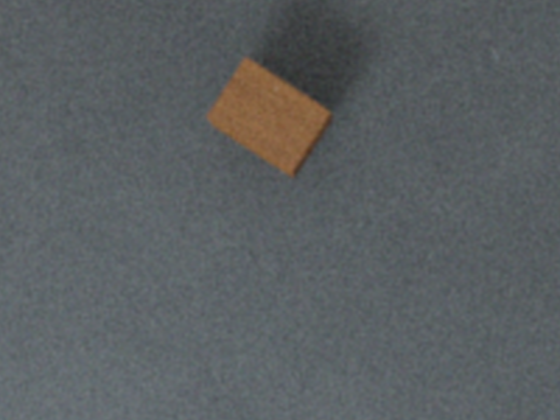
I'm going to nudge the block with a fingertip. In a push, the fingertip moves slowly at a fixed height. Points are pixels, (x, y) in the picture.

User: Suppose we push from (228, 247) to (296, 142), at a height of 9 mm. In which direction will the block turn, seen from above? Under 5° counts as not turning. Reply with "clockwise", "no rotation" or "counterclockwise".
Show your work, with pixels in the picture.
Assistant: In the picture, it goes mostly up.
The center of mass is at (270, 119).
The push's line passes right of the center of mass.
Pushing up, right of the center of mass, turns it counterclockwise.
Answer: counterclockwise
